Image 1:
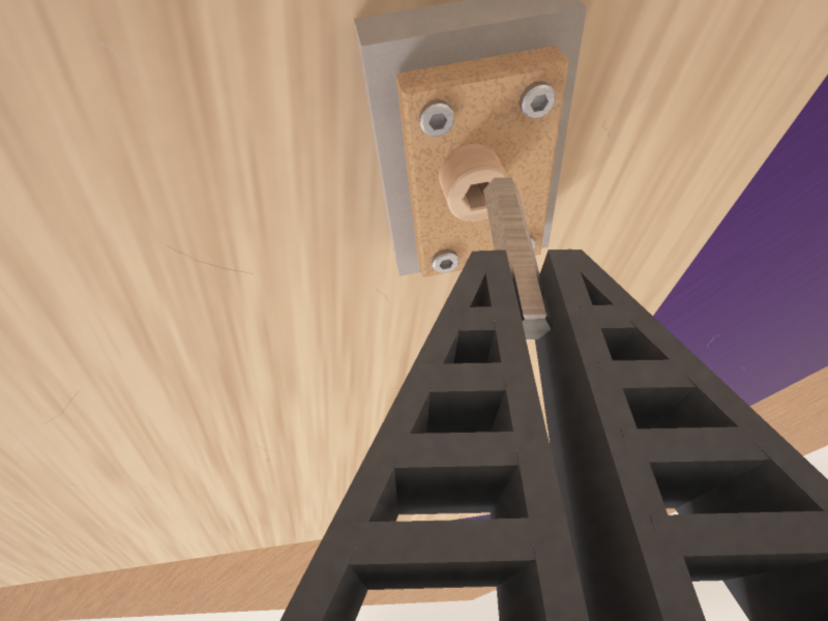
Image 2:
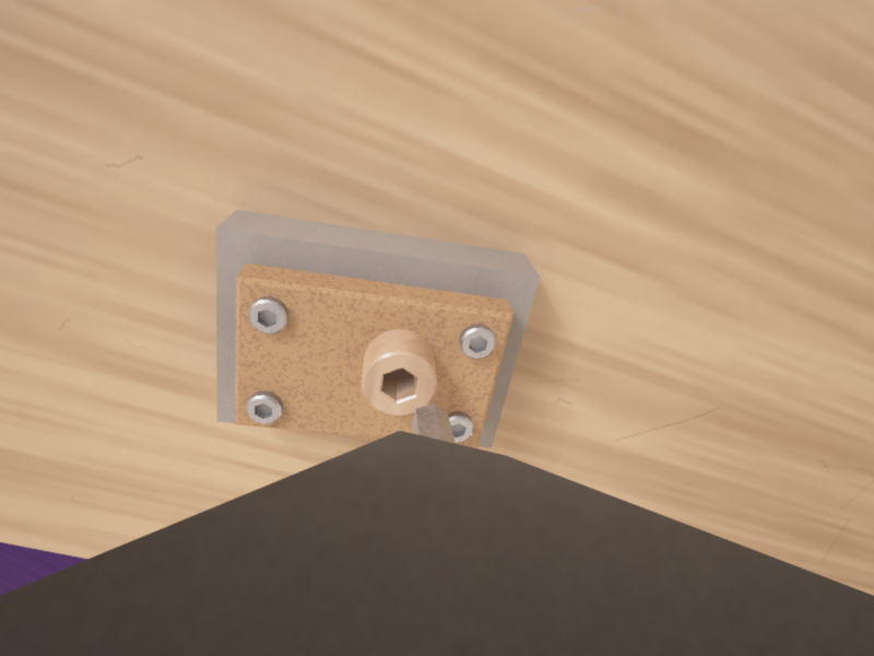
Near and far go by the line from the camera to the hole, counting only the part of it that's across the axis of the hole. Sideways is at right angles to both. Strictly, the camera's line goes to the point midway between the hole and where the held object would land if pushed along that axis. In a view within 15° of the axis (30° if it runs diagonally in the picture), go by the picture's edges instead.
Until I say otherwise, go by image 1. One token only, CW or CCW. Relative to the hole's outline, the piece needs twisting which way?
CCW
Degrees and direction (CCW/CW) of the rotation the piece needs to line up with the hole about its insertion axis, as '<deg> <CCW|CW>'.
5 CCW
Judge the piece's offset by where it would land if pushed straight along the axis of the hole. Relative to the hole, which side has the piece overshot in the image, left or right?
Right
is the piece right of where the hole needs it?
yes
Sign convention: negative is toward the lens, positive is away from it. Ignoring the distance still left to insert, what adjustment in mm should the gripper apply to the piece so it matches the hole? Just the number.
3.9
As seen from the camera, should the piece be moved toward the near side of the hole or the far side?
far
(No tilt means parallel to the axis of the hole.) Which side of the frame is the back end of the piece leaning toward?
Left
